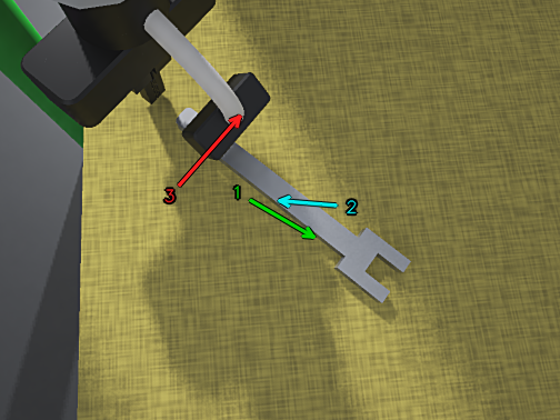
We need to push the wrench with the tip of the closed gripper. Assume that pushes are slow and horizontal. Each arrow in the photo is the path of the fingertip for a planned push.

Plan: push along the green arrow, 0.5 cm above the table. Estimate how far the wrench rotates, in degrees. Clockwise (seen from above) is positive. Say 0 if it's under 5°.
0
